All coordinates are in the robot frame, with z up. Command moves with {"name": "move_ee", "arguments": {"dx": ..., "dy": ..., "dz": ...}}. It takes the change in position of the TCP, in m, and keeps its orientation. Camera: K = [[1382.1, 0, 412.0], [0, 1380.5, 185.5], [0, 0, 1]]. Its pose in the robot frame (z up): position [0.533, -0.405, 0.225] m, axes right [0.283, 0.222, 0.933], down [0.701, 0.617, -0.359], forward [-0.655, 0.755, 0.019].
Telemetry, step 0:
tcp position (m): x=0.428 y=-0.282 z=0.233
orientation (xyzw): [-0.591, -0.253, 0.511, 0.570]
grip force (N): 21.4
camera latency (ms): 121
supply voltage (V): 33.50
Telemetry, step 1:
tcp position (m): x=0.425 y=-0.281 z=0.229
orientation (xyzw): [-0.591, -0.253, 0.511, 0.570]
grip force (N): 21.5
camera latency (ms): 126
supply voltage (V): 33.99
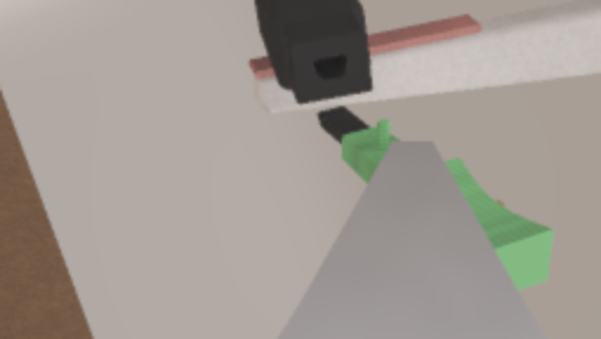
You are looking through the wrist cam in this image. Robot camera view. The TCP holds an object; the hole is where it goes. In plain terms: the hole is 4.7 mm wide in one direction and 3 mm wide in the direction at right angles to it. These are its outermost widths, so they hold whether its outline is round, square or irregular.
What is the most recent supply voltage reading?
33.99 V
